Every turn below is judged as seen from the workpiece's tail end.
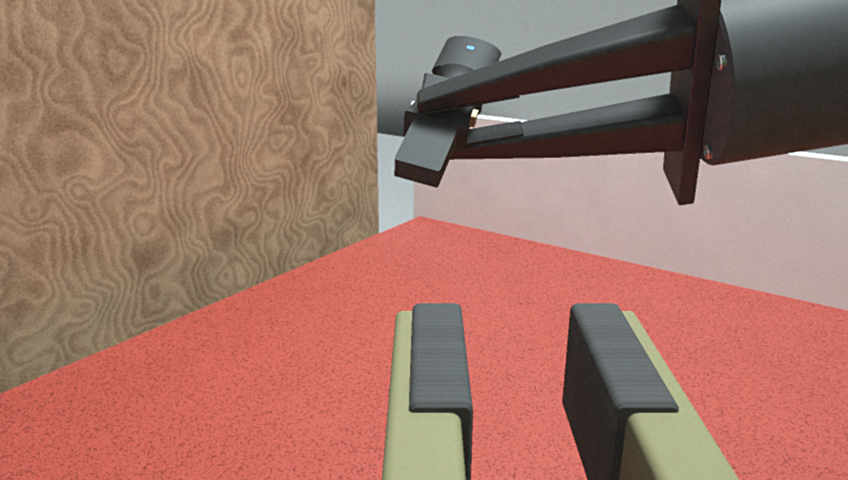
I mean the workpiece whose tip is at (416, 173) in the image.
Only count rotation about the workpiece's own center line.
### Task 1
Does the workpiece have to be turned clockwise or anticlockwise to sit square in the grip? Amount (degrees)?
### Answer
clockwise, 15°
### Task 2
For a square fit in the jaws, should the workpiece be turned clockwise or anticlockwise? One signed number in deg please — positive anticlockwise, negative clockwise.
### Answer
-15
